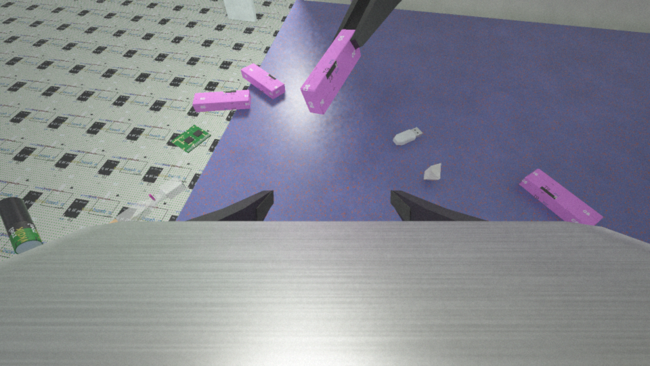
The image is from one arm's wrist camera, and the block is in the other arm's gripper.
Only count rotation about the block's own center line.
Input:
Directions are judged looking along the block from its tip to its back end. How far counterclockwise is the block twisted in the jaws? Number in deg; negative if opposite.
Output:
-22.5
